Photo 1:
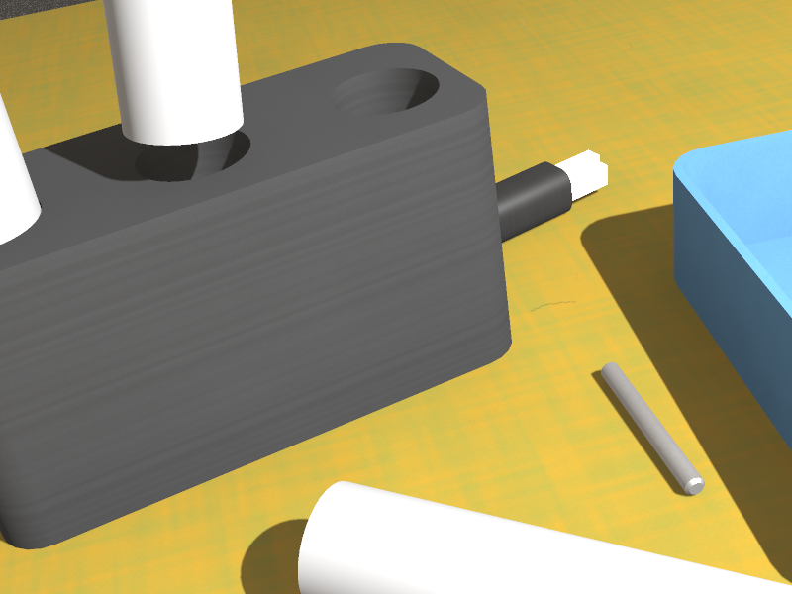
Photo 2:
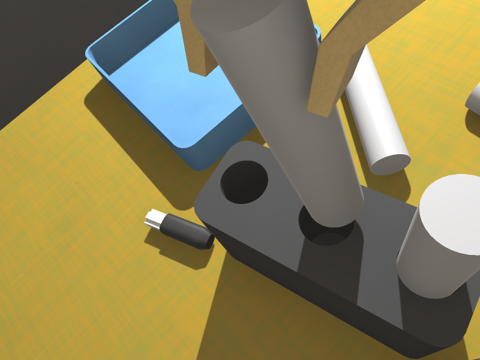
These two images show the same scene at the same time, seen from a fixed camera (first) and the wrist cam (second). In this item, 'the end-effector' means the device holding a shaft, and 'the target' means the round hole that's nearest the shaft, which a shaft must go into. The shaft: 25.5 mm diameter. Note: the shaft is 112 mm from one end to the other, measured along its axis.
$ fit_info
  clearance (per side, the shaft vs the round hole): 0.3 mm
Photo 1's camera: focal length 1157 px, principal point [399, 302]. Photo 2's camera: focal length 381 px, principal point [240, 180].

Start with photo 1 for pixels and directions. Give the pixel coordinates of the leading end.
[183, 125]
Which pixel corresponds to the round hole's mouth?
[192, 153]
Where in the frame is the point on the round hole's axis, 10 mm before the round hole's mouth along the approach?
[182, 112]
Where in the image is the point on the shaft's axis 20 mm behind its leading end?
[171, 31]
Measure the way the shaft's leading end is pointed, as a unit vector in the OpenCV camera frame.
[0.04, 0.89, 0.45]
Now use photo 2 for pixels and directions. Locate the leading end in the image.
[334, 201]
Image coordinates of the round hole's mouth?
[326, 219]
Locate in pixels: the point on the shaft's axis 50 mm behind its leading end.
[308, 142]
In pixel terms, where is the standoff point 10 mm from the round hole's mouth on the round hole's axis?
[325, 211]
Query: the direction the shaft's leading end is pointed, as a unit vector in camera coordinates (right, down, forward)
[0.38, 0.46, 0.80]
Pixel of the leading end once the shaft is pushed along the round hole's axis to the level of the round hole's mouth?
[335, 209]
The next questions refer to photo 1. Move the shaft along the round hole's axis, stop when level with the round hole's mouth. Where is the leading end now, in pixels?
[194, 166]
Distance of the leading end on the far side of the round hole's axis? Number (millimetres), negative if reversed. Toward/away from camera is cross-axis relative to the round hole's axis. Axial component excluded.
-6.6
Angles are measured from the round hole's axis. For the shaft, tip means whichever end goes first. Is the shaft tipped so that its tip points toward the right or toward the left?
Its tip points toward the left.
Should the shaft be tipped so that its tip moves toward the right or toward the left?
Its tip should move toward the right.
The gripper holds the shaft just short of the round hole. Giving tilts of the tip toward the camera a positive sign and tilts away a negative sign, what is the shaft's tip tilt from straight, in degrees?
+5°
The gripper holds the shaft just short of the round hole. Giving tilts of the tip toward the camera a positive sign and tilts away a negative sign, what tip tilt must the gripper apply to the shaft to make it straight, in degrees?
-5°
